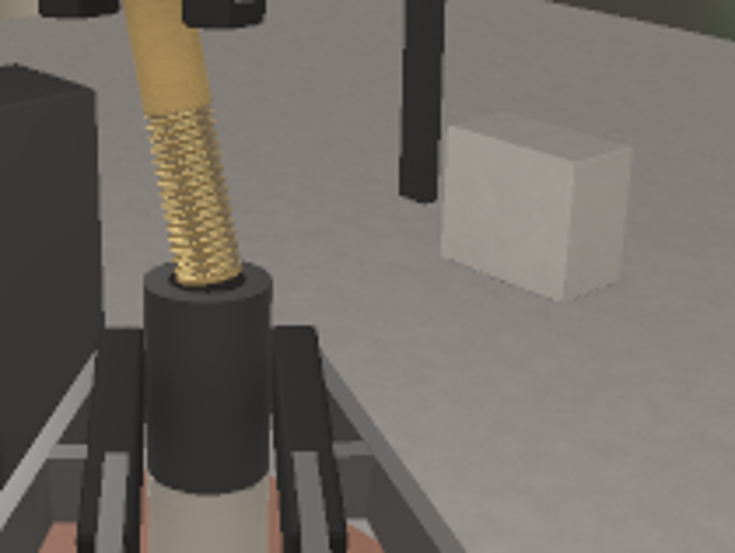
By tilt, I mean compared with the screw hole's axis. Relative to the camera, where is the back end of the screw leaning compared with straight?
Away from the camera

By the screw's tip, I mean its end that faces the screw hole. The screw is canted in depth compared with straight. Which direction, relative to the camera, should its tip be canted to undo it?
Away from the camera

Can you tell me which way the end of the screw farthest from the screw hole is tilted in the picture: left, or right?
Left

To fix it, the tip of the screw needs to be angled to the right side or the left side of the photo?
It needs to be angled to the left side.

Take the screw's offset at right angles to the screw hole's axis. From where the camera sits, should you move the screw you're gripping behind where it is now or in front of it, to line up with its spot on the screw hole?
Behind
